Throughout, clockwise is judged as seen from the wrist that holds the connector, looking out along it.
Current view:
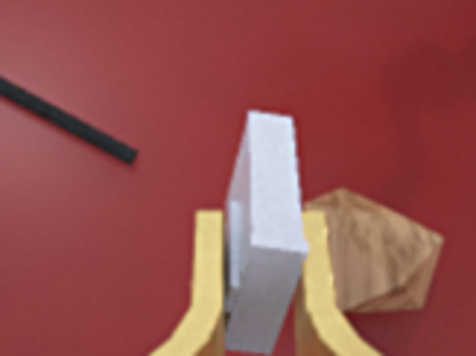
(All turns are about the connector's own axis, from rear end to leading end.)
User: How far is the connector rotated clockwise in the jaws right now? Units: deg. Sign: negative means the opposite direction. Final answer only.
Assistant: 11
